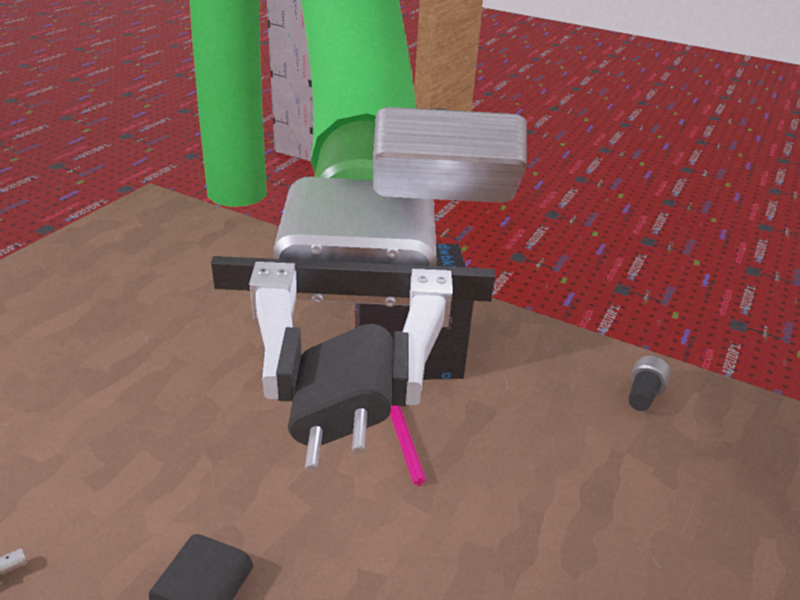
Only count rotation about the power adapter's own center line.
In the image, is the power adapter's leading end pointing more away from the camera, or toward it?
toward
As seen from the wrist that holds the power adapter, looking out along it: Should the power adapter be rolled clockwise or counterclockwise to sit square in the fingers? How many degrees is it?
counterclockwise, 31 deg
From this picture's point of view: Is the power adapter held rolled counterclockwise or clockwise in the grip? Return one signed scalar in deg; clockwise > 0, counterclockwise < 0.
-31
